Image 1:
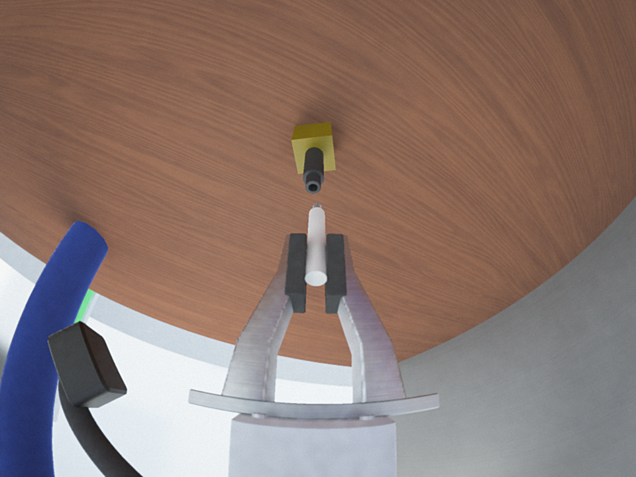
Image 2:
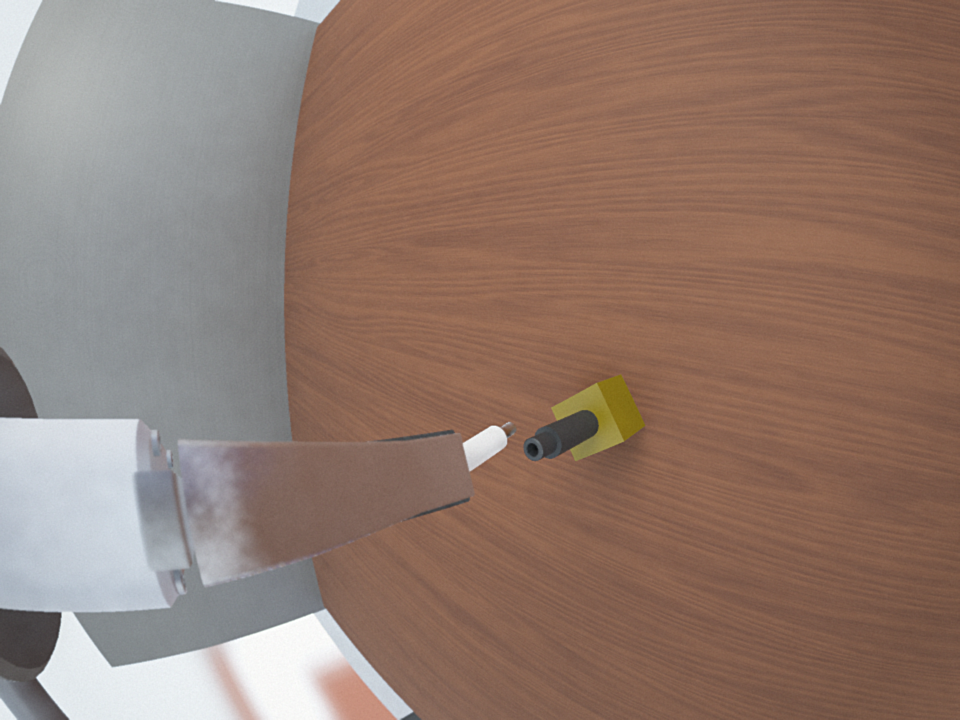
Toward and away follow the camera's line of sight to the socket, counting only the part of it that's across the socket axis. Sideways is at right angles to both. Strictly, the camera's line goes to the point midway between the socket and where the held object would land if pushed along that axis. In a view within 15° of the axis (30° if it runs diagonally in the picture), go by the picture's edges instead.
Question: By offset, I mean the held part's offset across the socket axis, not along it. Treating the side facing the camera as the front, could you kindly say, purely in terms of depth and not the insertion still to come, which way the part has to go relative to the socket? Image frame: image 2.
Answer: Toward the front
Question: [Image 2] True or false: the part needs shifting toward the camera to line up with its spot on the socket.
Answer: True
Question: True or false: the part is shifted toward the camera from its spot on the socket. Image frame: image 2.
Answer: False
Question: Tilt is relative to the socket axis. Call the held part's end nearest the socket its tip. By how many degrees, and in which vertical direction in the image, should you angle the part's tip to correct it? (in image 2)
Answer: 10° down
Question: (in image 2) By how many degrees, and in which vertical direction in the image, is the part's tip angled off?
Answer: 10° up
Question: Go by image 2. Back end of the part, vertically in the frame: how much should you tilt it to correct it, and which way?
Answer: 10°, up
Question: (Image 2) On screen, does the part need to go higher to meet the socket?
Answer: No
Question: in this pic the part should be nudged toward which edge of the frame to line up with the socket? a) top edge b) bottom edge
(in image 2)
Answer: b
